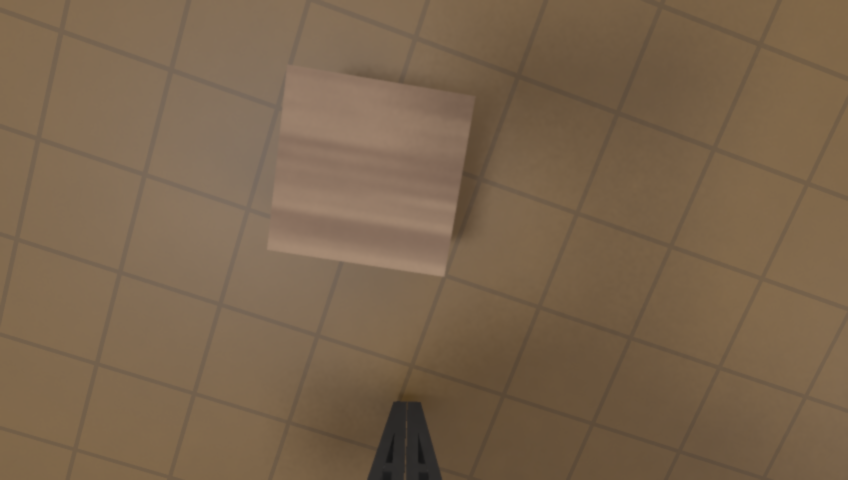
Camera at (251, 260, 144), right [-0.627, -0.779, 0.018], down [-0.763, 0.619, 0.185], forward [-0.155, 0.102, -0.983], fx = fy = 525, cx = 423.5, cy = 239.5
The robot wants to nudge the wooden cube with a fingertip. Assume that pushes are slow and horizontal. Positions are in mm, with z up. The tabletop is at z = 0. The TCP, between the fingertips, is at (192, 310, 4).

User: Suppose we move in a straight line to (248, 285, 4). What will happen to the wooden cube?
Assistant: It slides, and turns clockwise by about 10° (seen from above).

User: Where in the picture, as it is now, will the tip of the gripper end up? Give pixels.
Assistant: (347, 213)

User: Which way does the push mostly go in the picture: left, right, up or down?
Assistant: up

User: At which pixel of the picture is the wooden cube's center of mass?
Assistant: (375, 169)
